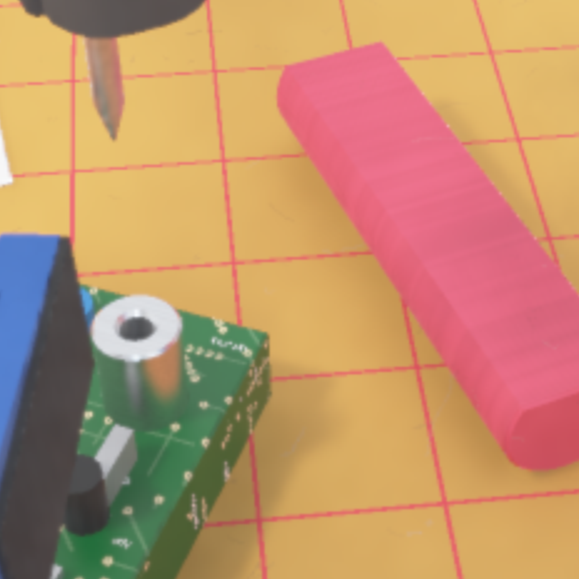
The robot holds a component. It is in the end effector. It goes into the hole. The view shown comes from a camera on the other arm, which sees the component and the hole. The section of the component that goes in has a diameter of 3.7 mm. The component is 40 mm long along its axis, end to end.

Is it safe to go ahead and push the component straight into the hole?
Yes. It's lined up and straight, so slide it straight in.
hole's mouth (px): (136, 325)
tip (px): (114, 139)
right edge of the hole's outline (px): (153, 323)
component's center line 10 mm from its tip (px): (104, 69)
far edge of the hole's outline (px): (134, 313)
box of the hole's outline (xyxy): [118, 313, 153, 337]
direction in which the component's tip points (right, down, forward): [0.00, 0.69, 0.73]
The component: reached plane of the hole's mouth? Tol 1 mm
no
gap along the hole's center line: 31.0 mm
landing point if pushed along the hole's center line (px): (138, 324)
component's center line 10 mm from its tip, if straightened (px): (104, 69)
